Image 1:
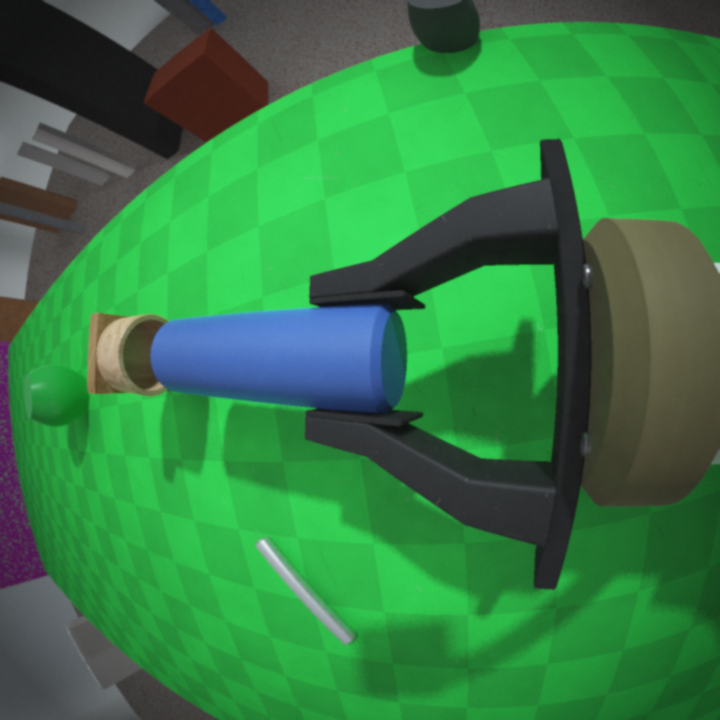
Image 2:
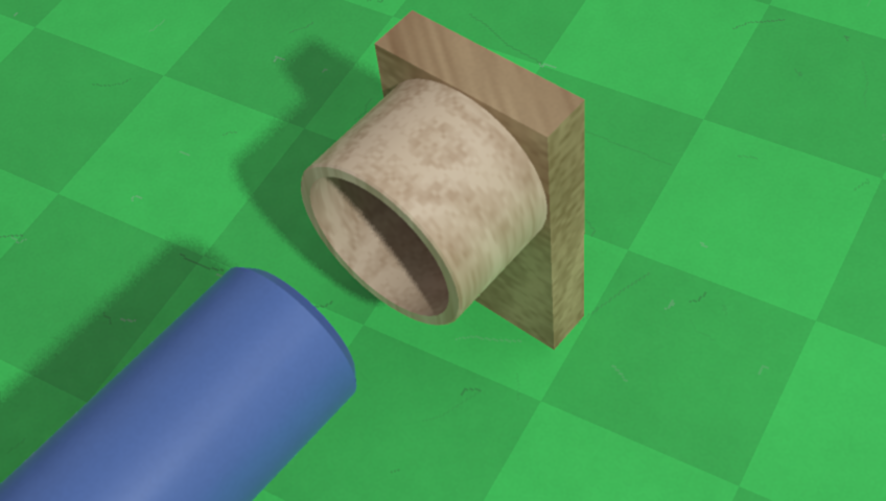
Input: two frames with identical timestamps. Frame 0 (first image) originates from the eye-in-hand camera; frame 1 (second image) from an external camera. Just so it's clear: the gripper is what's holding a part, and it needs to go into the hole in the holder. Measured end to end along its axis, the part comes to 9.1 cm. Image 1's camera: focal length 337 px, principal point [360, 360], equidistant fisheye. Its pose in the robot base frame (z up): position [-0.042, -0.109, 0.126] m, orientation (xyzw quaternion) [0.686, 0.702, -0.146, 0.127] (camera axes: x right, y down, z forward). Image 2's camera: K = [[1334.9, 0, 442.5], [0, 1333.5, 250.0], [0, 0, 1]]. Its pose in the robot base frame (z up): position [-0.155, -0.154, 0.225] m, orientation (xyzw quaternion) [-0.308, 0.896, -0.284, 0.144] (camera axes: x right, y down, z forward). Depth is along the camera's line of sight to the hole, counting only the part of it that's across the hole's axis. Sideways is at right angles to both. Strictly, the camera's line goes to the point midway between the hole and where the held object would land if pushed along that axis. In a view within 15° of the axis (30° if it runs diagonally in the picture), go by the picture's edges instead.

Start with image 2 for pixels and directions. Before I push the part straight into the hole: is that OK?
Yes. It's lined up and straight, so push it straight in.
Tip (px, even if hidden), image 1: [177, 355]
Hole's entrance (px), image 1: [152, 355]
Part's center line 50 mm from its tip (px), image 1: [271, 357]
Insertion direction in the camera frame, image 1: [-0.93, -0.02, 0.38]
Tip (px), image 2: [298, 325]
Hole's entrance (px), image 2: [377, 248]
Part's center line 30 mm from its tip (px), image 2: [170, 452]
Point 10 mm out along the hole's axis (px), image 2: [339, 285]
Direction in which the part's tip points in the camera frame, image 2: [0.63, -0.65, 0.42]
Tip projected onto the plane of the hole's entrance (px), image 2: [377, 246]
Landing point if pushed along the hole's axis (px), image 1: [151, 355]
